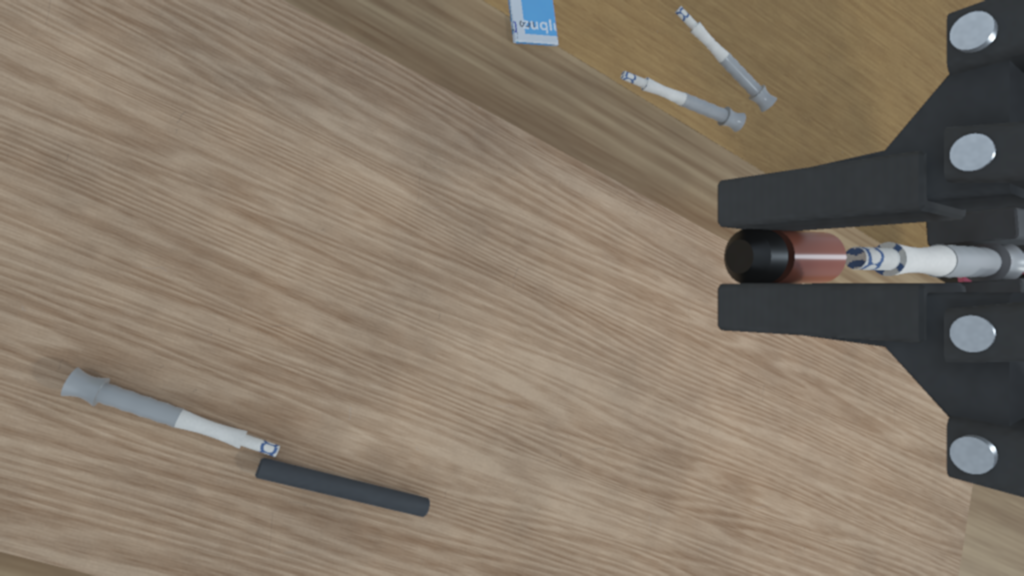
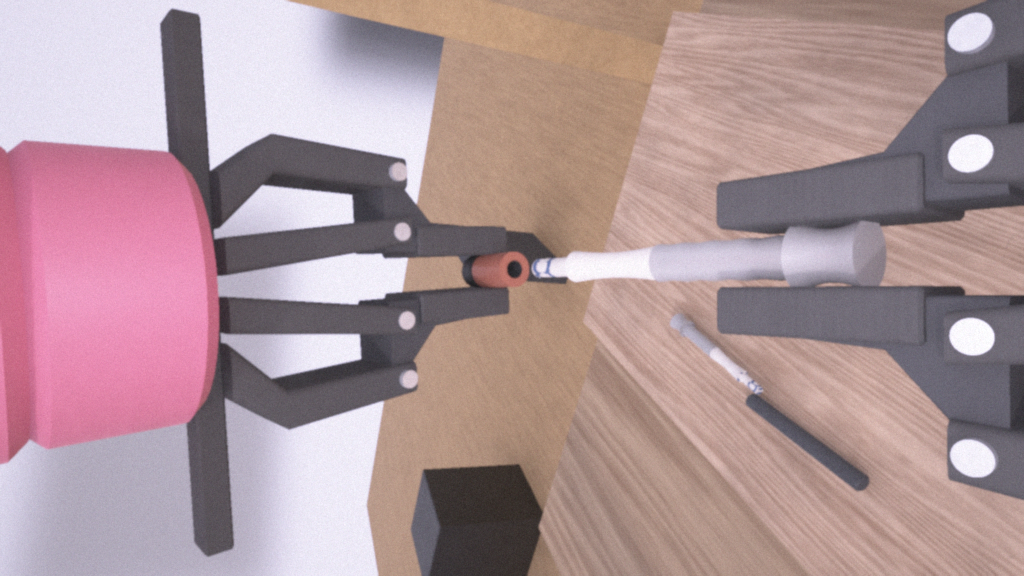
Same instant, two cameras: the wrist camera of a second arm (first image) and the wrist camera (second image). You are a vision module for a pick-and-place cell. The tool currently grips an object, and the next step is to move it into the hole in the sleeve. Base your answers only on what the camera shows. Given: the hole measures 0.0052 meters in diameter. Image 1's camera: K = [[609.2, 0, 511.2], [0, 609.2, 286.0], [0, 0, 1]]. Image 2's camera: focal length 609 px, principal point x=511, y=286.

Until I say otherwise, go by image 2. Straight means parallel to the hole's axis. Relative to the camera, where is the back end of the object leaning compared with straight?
Away from the camera
